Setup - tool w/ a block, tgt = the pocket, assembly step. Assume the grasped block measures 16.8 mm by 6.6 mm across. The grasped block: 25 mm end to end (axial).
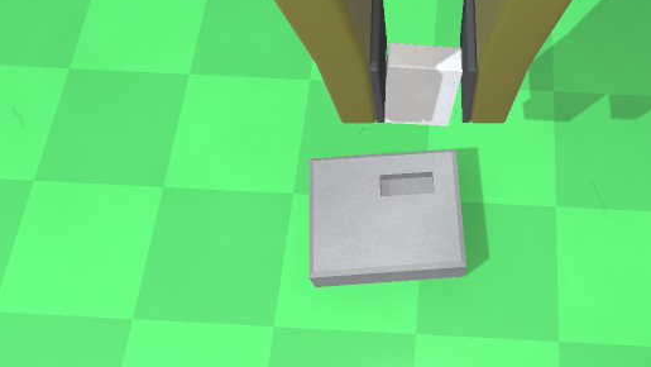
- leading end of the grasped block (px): (415, 113)
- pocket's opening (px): (406, 184)
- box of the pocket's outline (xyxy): [379, 171, 434, 196]
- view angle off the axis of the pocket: 22 deg
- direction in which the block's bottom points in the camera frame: [-0.13, 0.46, 0.88]
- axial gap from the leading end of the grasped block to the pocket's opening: 54.1 mm
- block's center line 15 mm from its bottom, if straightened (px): (413, 84)
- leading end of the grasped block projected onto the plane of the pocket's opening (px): (419, 190)
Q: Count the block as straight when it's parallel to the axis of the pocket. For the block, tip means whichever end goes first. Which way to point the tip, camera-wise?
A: Away from the camera.
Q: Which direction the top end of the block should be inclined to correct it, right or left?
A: It should be inclined to the left.
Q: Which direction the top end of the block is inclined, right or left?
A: It is inclined to the right.
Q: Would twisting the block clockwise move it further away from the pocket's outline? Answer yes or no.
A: Yes
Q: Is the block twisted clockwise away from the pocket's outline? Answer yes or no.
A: Yes
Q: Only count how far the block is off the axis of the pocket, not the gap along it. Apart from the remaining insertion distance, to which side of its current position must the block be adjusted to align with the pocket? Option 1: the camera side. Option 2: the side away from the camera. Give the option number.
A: 2
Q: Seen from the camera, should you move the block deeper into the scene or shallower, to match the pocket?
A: Deeper
